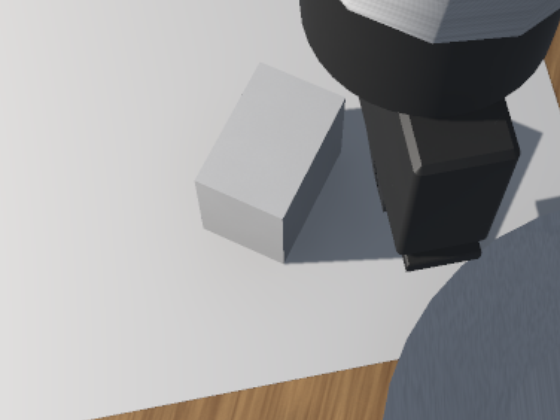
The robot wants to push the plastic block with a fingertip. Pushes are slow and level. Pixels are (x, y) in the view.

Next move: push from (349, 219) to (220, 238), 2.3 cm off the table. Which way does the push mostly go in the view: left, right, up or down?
left

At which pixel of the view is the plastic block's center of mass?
(272, 165)

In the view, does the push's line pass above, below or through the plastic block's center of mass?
Below it

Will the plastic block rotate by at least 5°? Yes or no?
Yes
